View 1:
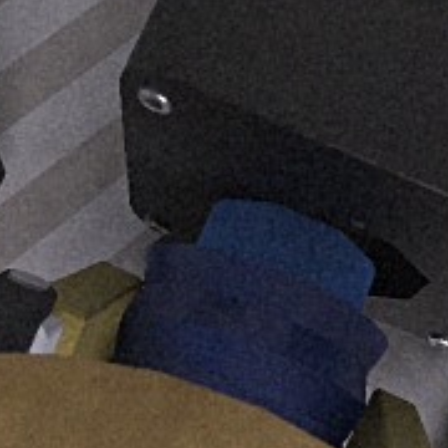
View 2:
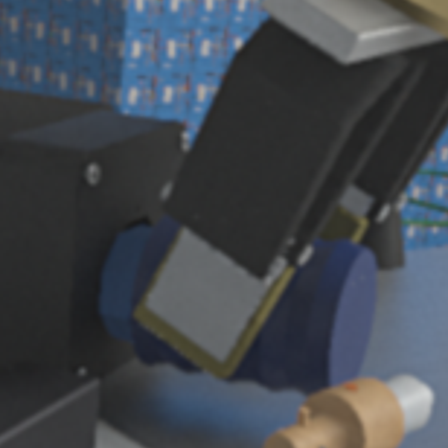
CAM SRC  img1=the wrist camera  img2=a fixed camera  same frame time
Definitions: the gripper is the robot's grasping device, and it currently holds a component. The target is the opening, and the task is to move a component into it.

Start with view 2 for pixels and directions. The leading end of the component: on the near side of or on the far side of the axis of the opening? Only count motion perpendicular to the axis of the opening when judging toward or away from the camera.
Near side

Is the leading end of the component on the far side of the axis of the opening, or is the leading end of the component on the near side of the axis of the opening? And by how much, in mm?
Near side, 7.2 mm

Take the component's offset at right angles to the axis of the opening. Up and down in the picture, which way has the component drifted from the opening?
Down

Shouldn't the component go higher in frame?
Yes
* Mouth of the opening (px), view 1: (335, 257)
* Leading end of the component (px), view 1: (292, 241)
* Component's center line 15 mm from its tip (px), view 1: (258, 326)
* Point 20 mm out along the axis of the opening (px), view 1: (292, 371)
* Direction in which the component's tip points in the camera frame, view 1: [0.34, -0.90, 0.26]
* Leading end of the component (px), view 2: (123, 280)
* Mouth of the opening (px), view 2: (133, 274)
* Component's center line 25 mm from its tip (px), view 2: (215, 298)
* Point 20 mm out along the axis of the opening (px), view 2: (206, 288)
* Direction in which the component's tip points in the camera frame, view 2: [-0.92, -0.18, 0.35]
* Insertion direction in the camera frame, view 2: [-0.92, -0.18, 0.35]
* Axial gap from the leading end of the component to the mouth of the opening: 0.5 mm
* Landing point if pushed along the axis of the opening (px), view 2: (121, 280)
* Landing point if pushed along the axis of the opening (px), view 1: (293, 239)

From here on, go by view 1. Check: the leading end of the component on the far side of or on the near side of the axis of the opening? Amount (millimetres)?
Near side, 0.6 mm
